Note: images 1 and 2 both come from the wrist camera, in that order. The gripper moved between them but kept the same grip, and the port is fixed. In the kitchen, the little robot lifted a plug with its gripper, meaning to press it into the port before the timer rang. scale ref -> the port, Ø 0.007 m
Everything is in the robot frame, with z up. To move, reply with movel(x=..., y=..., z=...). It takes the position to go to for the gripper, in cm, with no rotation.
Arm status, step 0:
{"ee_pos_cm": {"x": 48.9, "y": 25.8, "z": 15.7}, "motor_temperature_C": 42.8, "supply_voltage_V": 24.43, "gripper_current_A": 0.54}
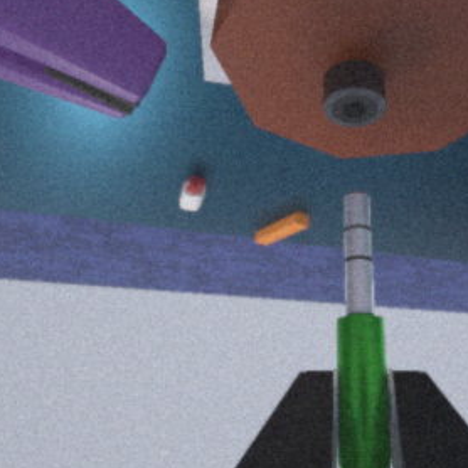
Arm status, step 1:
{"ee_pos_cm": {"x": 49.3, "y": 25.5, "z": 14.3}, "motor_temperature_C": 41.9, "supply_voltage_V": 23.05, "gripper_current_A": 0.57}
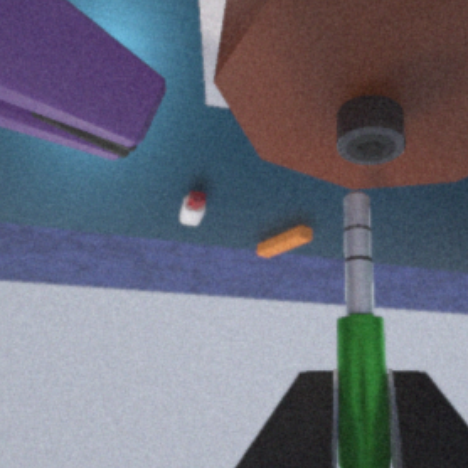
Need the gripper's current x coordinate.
49.3 cm
